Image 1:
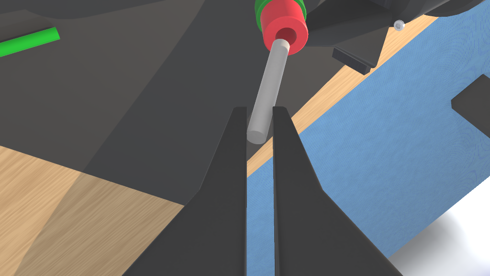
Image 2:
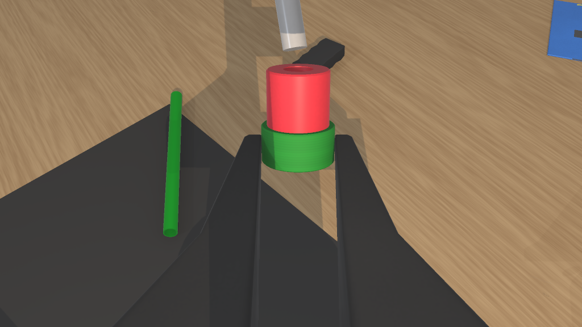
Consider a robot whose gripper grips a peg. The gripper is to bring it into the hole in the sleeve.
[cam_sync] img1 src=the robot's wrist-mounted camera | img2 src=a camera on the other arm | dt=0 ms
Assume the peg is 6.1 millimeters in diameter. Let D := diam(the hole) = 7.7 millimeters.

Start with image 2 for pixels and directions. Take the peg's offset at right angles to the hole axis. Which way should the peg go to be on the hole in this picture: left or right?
right

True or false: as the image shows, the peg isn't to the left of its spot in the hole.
False

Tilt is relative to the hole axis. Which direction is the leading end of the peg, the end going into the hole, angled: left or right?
right

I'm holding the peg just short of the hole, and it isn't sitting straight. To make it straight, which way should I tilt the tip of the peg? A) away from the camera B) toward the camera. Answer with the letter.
A

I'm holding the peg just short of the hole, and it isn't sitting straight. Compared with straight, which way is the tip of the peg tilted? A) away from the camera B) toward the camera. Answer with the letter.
B

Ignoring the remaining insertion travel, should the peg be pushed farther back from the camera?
No.

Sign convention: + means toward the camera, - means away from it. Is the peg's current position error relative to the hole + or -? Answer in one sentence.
The error is -.

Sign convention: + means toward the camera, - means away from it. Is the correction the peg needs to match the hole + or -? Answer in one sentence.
The correction is +.
